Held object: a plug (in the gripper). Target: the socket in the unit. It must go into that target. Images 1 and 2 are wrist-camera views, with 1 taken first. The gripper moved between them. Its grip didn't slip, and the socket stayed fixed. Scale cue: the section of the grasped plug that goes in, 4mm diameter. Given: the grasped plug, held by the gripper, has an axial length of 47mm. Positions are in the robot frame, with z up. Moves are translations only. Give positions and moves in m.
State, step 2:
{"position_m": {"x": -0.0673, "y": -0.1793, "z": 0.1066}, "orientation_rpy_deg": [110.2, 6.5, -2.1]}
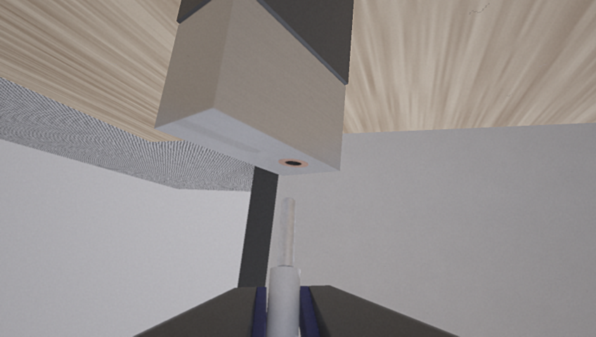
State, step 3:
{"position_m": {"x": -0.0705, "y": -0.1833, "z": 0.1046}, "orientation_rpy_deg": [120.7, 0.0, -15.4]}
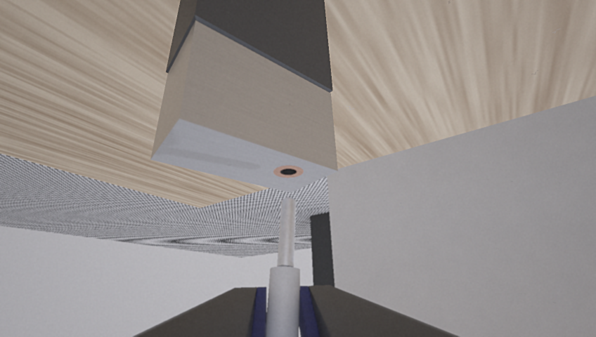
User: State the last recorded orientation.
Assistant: [120.7, 0.0, -15.4]
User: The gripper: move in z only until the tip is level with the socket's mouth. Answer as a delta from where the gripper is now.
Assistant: {"x": 0.0000, "y": 0.0000, "z": -0.0078}
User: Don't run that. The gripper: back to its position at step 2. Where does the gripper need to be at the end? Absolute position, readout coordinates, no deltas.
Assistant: {"x": -0.0673, "y": -0.1793, "z": 0.1066}
